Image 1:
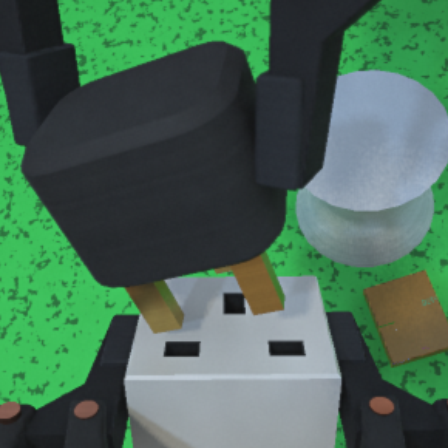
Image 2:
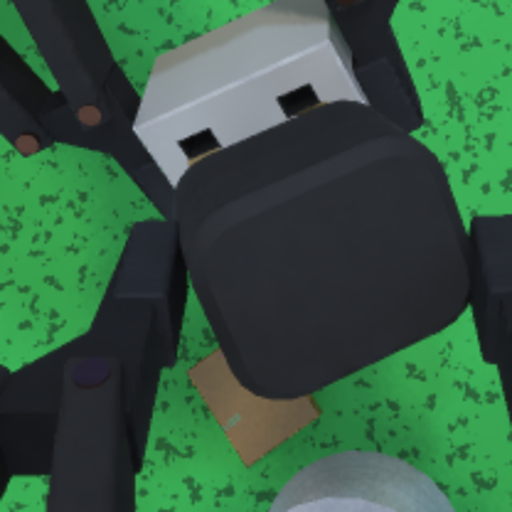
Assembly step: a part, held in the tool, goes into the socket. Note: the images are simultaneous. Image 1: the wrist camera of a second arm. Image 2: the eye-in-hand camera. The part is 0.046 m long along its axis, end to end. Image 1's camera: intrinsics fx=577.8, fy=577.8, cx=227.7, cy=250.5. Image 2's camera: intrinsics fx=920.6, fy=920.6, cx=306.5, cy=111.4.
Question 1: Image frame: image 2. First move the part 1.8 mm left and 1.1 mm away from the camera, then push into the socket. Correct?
Not yet. Swing the part's back end 12.0 deg left and 18.1 deg away from the camera, pivoting on its leading end. Turn it 7.7 deg counterclockwise, as seen from its back end. Then make that move, and guide it straight in.
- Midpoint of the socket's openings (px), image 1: (234, 321)
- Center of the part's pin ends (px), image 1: (223, 284)
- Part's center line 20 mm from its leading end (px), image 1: (187, 213)
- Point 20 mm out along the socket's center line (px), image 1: (233, 243)
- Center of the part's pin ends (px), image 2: (279, 183)
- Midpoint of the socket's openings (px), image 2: (271, 159)
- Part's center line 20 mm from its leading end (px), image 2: (302, 217)
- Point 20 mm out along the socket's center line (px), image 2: (266, 219)
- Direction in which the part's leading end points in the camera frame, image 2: [-0.22, -0.21, 0.95]
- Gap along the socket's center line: 9.9 mm
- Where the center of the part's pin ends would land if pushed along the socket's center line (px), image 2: (280, 155)
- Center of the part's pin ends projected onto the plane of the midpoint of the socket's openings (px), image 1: (224, 322)
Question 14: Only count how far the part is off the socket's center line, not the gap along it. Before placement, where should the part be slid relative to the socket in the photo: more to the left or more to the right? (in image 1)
It should be slid more to the right.
